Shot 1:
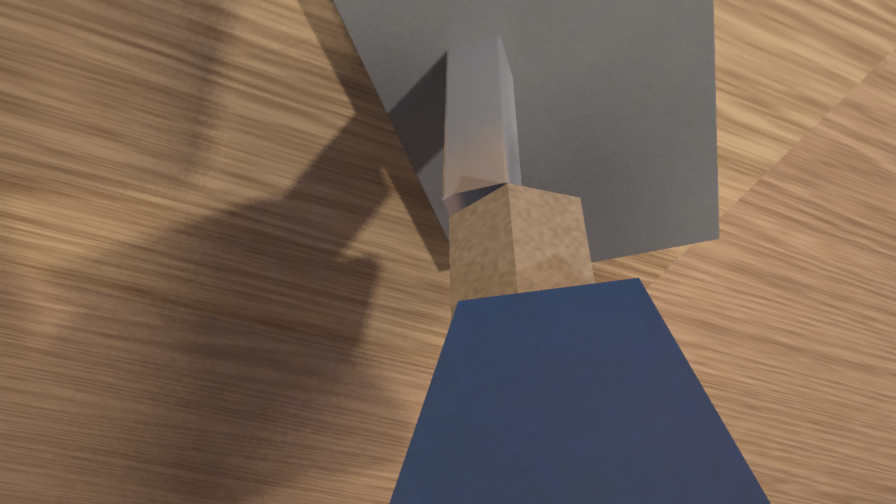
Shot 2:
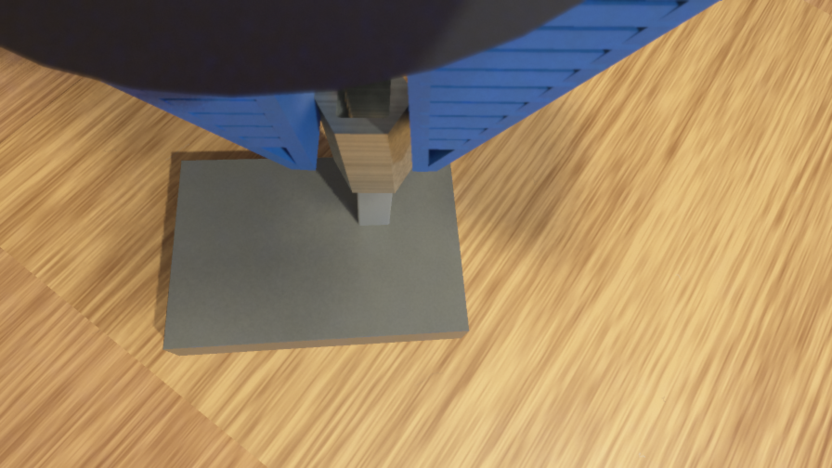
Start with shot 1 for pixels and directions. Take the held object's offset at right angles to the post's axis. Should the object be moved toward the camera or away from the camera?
away from the camera
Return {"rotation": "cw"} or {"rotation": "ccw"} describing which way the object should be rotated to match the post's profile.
{"rotation": "ccw"}
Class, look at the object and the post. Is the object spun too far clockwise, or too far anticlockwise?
clockwise
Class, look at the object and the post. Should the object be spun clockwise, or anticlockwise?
anticlockwise
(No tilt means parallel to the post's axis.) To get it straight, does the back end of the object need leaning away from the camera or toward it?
Toward the camera
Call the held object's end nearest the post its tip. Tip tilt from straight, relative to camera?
6° toward the camera.
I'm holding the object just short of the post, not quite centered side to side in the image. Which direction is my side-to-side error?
Rightward.
